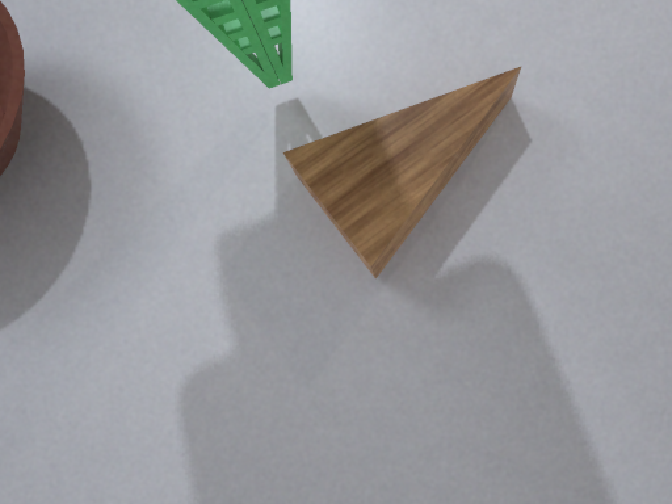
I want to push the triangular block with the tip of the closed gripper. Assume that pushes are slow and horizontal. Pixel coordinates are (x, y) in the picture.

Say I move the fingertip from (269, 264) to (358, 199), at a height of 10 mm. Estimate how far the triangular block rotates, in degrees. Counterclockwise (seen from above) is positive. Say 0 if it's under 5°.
0
